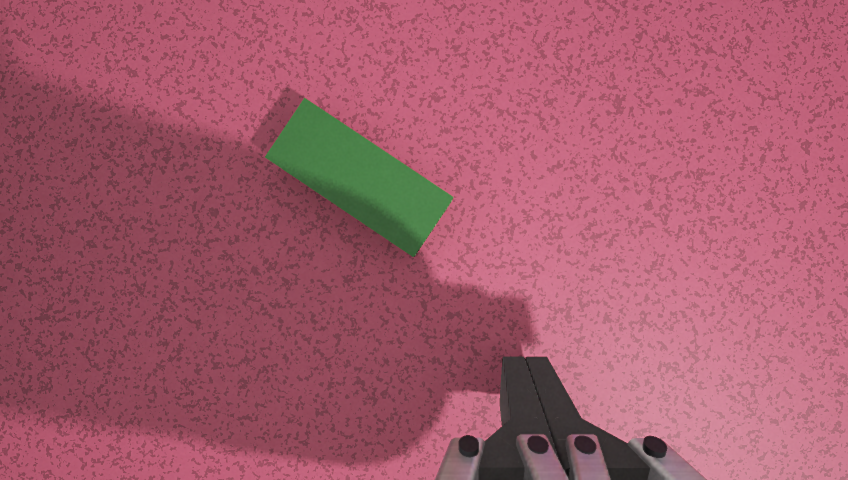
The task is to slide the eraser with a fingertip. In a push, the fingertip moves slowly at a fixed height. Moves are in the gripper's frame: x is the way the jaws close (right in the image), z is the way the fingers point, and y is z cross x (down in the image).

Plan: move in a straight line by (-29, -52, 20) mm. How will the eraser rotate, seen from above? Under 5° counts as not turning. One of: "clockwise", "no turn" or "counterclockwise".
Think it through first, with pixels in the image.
The push goes from (522, 381) to (428, 202).
In the image, it goes mostly up.
The center of mass is at (362, 180).
The push's line passes right of the center of mass.
Pushing up, right of the center of mass, turns it counterclockwise.
Answer: counterclockwise

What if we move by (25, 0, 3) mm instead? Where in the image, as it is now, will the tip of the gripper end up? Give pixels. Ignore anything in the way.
(599, 374)

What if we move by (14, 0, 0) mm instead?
(570, 379)
